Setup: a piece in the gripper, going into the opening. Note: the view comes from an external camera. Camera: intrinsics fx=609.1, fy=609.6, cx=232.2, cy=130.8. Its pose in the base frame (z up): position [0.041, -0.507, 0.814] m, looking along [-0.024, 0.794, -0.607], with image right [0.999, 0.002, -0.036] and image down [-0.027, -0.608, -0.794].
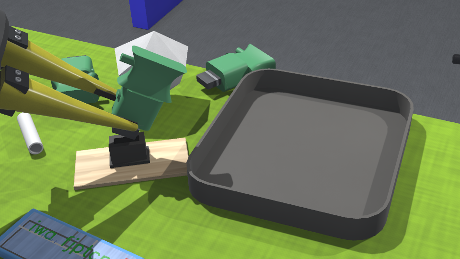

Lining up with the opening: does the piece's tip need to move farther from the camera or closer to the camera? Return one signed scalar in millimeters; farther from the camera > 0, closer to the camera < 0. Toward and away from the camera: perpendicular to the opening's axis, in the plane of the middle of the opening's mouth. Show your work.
Tip at (123, 134), opening at (126, 139)
Gap along the axis ≈ 5.4 mm
Pushed straight in, it lands at (124, 139)
Its miss has a component of 0.9 px farther from the camera
Scale that way ≈ 0.71 px/mm
Offset = 0.9 / 0.71 = 1.3 mm
So: -1.3
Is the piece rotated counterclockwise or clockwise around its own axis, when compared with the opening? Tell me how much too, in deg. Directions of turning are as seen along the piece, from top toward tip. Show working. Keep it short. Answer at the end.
Across its tip, its midline runs from (112, 130) to (134, 137)
Matched to the opening, that would run from (112, 130) to (134, 137)
So it's rolled about 0°
So: 0 deg
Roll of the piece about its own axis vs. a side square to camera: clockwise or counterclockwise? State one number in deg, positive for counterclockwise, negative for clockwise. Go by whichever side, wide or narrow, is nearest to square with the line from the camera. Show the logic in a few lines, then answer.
Across its tip, its midline runs from (112, 130) to (134, 137)
Square to the camera, that would run from (112, 129) to (133, 139)
So it's rolled about 14° counterclockwise
So: 14
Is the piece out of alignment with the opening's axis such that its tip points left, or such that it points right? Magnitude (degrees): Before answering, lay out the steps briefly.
Tip at (123, 134)
50 mm back along its center line: (147, 85)
If it were straight, that would be at (114, 84)
The difference has a component of 32.4 px right
At about 1.27 px/mm, that's 32.4 / 1.27 = 25.5 mm
Its top leans asin(25.5 / 50) = 31° that way, so its tip points left
So: left, 31 deg
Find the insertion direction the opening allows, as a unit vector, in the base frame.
[0.00, 0.00, -1.00]
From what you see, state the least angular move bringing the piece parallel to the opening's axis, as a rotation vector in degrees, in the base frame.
[9, -29, 0]
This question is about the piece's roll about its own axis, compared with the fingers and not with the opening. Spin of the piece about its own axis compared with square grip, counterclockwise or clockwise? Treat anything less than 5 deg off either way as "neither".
clockwise
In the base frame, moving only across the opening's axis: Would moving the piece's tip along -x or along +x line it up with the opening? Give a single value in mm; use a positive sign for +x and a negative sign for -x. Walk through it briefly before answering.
Move right ≈ 1.9 mm, along [0.97, 0.25, 0.00]
Move farther from the camera ≈ -1.3 mm, along [-0.25, 0.97, 0.00]
x: 1.9 × 0.97 + -1.3 × -0.25 = 2.2 mm
So: 2.2
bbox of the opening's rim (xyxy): [113, 135, 139, 144]
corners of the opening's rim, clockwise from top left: (113, 138), (139, 135), (139, 140), (113, 144)
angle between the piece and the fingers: 84 deg
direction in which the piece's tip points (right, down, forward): [-0.46, 0.79, 0.41]
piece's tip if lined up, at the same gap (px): (125, 134)
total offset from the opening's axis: 2.3 mm
